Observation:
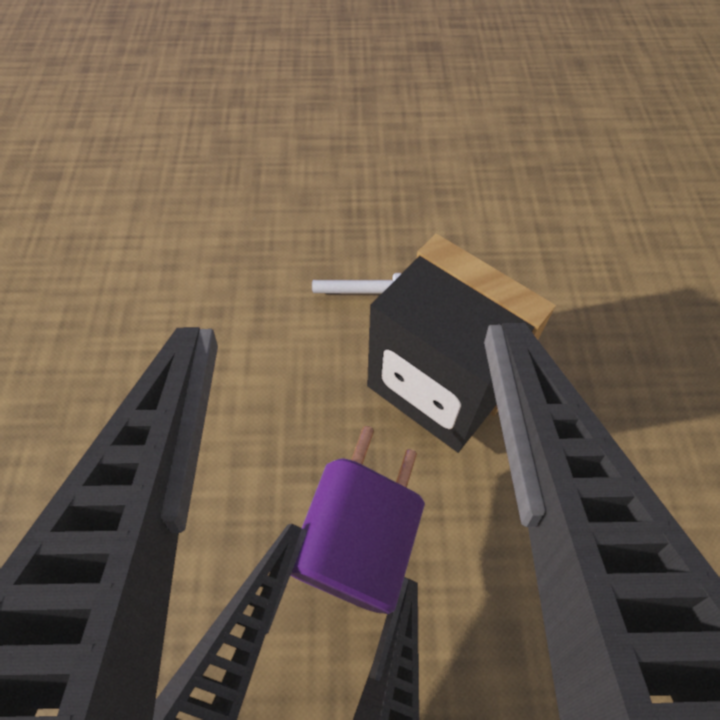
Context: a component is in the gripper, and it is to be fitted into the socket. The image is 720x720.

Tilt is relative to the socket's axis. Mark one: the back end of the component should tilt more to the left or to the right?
left
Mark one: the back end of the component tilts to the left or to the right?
right
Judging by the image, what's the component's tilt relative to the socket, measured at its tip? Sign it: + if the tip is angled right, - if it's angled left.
-20.2°
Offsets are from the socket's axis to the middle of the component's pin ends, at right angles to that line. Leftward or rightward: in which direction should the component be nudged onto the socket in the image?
Leftward
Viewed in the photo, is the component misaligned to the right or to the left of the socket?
Right
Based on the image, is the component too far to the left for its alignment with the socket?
No
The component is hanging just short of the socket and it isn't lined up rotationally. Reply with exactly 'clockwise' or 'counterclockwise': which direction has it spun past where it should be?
clockwise
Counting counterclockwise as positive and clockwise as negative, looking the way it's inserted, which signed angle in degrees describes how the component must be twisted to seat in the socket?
26.4°
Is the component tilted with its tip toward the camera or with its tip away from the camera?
It's tilted 5.7° with its tip away from the camera.
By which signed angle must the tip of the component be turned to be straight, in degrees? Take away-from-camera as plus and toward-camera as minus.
-5.7°
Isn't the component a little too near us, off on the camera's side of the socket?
Yes
